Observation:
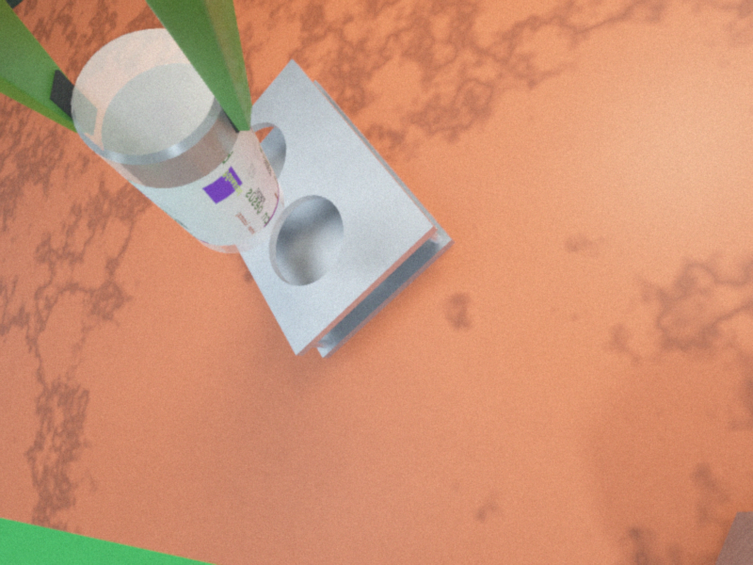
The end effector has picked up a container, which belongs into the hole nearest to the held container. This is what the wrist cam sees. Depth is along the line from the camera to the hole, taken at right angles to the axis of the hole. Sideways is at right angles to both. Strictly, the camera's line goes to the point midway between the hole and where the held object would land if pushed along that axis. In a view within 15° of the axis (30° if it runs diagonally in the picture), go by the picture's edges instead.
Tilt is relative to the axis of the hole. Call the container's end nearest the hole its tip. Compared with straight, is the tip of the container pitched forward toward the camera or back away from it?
The tip is pitched back away from the camera.
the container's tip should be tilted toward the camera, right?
yes
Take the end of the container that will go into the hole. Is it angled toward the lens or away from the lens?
Away from the lens
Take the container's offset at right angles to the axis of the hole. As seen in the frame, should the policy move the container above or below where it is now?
Below
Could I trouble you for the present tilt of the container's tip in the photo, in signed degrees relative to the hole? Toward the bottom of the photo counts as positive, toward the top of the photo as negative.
+14°
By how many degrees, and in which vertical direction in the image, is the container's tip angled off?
14° down
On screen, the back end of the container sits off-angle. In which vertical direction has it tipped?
Up
